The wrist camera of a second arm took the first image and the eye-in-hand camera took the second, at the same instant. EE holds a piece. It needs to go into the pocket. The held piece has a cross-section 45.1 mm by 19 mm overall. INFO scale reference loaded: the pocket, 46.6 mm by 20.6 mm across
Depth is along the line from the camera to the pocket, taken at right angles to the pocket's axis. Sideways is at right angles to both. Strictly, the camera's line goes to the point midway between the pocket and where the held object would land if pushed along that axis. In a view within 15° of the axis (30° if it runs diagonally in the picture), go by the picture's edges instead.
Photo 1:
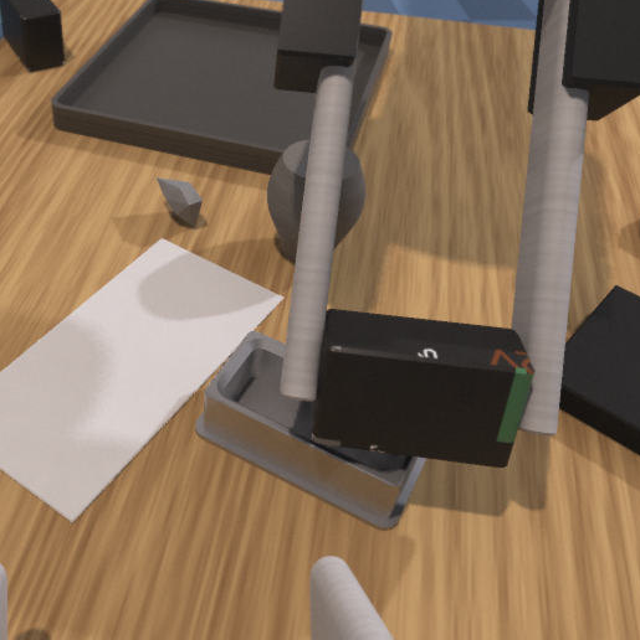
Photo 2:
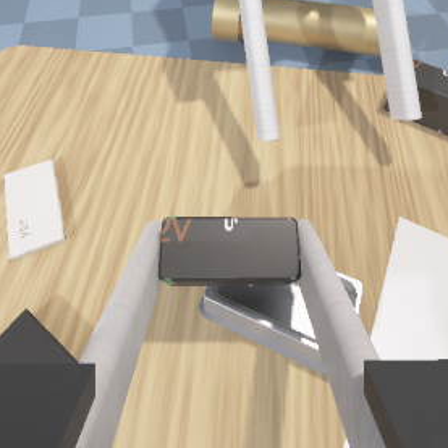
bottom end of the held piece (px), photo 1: (403, 432)
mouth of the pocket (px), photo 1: (318, 400)
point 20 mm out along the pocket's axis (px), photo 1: (328, 348)
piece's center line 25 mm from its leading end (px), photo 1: (422, 346)
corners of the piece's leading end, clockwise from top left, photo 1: (314, 400), (489, 423), (504, 468), (314, 443)
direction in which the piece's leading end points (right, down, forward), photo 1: [-0.04, 0.90, 0.44]
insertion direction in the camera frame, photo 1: [0.00, 0.75, 0.66]
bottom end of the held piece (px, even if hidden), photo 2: (228, 257)
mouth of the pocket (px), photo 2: (284, 289)
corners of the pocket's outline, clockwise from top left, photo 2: (235, 238), (353, 287), (341, 348), (214, 290)
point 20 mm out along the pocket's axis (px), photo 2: (290, 268)
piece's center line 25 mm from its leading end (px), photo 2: (229, 248)
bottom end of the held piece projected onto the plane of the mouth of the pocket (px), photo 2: (228, 261)
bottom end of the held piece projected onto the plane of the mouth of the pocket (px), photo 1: (400, 442)
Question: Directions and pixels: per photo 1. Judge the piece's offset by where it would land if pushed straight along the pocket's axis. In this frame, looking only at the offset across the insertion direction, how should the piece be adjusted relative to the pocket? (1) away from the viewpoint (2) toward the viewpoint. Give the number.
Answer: 1
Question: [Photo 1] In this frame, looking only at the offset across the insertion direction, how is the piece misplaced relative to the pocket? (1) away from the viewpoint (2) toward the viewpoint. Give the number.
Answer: 2
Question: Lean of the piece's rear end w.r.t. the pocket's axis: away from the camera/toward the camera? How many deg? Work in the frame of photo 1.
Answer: away, 15°
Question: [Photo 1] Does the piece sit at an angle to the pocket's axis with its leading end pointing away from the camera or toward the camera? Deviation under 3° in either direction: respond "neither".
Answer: toward
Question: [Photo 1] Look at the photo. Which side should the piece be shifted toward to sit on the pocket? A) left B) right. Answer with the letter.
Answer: A
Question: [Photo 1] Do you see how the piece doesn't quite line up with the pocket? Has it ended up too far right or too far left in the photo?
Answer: It's ended up too far right.
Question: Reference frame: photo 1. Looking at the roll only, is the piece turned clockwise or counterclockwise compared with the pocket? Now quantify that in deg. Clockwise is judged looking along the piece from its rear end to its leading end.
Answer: counterclockwise, 23°
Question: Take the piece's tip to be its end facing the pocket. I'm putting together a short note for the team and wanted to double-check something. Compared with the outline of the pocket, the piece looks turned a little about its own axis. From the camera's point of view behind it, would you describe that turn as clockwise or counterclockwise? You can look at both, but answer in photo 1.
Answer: Counterclockwise
